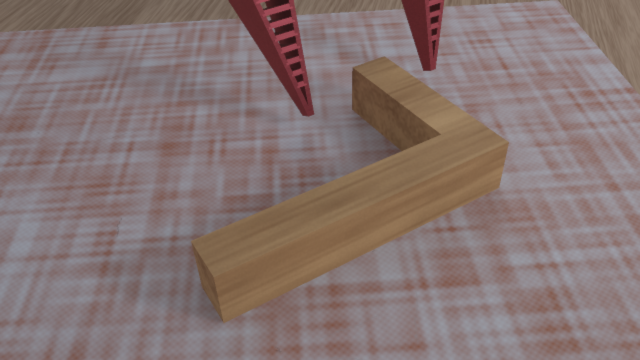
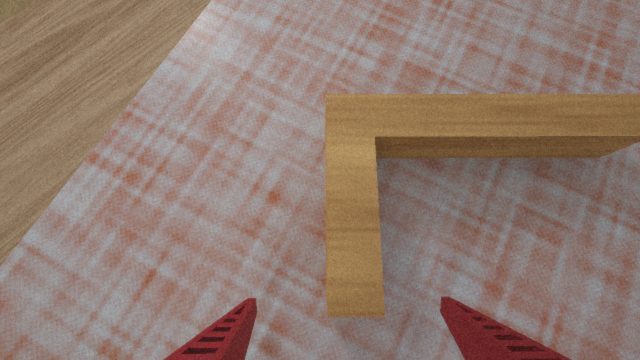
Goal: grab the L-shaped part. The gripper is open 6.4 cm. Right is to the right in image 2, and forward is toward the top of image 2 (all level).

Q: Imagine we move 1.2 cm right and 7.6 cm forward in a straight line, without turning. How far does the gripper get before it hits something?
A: About 5.6 cm
